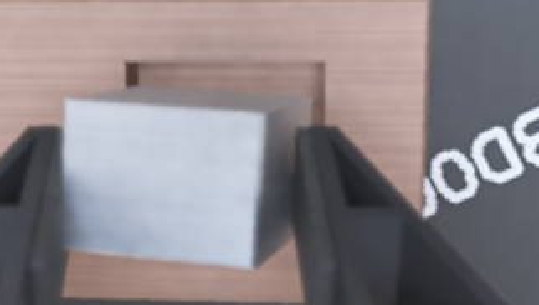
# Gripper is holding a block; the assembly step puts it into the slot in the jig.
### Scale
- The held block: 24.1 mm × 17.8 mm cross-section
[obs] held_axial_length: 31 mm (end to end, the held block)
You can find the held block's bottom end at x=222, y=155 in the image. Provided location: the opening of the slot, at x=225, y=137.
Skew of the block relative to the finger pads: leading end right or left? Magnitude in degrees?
Right, 16°
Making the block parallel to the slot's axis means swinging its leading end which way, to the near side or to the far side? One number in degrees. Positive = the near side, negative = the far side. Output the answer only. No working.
9
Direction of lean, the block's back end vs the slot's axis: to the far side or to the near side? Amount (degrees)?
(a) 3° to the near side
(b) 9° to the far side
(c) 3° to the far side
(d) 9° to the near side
d
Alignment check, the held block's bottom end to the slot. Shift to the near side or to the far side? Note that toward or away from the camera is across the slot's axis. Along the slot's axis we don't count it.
Far side
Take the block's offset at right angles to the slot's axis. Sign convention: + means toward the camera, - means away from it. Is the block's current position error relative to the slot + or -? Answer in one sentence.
The error is +.
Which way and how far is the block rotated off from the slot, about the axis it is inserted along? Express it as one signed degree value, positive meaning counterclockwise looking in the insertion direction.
-2°
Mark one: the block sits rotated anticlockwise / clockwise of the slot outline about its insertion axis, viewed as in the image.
clockwise
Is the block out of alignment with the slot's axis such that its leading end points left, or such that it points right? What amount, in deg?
Right, 12°
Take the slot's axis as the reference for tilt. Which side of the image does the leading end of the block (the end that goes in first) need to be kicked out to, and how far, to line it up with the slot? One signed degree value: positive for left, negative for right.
12°
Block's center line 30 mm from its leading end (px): x=159, y=183
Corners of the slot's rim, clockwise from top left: x=124, y=60, x=325, y=61, x=324, y=211, x=130, y=208
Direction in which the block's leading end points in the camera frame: [0.28, -0.11, 0.95]
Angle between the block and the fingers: 25°
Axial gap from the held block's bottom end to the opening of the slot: 14.4 mm
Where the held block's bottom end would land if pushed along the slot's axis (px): x=230, y=125
